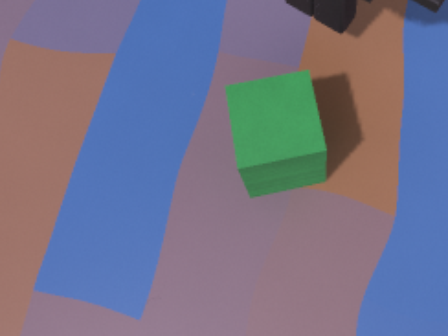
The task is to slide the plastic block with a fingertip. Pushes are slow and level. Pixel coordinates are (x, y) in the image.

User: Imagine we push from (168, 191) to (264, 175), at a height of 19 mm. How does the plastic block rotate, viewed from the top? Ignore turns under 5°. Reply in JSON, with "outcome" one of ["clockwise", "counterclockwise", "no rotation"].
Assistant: {"outcome": "counterclockwise"}

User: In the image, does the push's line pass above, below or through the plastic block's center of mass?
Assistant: Below it

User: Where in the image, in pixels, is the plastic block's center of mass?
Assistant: (278, 136)

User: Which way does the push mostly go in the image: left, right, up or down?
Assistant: right
